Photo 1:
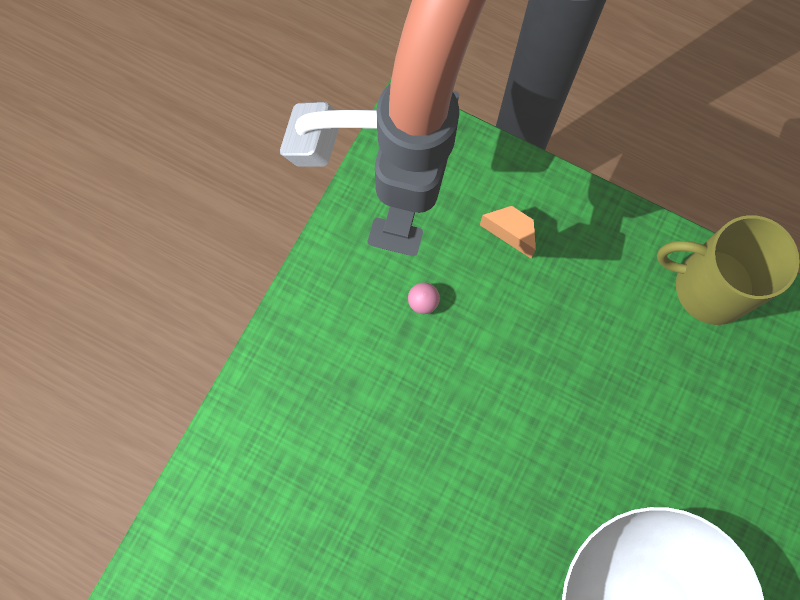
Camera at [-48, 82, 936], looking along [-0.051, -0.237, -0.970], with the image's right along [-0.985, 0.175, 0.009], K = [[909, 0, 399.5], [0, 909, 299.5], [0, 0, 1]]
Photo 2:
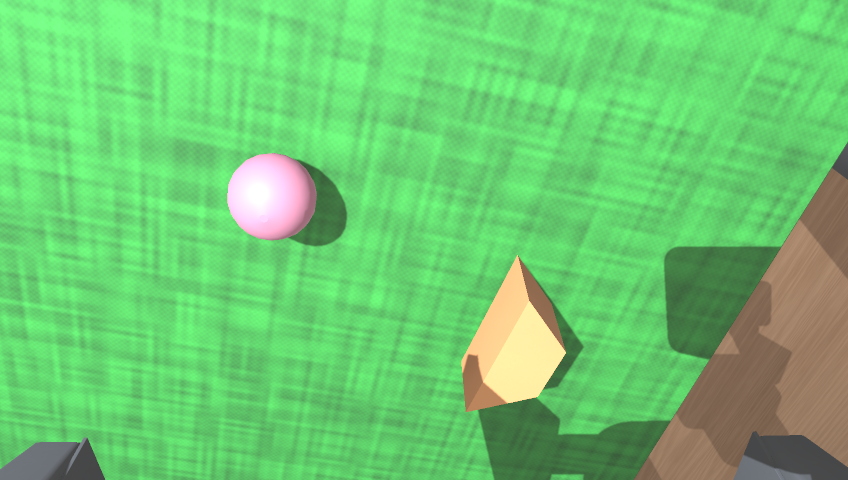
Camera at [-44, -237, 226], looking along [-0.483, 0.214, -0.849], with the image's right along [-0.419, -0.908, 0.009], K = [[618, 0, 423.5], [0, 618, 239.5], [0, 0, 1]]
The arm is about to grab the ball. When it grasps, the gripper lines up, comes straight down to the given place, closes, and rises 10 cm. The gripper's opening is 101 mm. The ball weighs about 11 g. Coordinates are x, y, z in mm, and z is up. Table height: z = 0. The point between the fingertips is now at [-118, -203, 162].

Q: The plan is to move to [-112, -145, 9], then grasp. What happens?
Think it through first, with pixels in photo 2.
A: Open fingertips: [144, 165] and [407, 163]
Their height above the table: 9 mm
Way in: clear.
The fingers overlap it by 24 mm from their tips.
Width at the pads: 31 mm
Once gripped, the pads press on it about 10° from head-on.
Weight: about 11 g
Center of mass: [272, 196], 11 mm horizontally from the middle of where it's gripped
The pads can hold that.
Answer: It's held firmly, and lifts cleanly.
